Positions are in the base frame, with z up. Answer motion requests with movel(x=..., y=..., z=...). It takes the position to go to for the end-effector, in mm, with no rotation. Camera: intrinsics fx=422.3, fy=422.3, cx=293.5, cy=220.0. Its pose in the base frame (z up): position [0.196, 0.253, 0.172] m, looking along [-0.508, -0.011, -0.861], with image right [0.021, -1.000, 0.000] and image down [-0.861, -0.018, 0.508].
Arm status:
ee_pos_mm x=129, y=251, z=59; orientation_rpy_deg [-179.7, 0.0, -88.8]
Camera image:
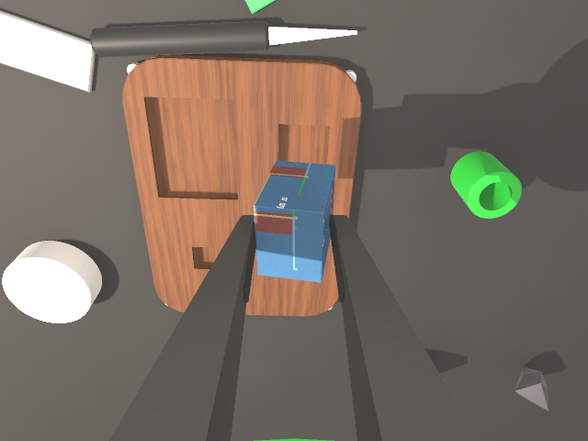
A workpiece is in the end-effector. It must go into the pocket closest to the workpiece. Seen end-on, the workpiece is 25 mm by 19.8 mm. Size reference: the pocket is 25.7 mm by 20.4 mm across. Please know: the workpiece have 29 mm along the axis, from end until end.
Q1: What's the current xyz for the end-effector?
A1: x=129, y=251, z=59

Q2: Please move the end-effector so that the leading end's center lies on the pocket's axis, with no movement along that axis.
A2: movel(x=130, y=251, z=59)

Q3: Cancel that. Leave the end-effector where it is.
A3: movel(x=129, y=251, z=59)
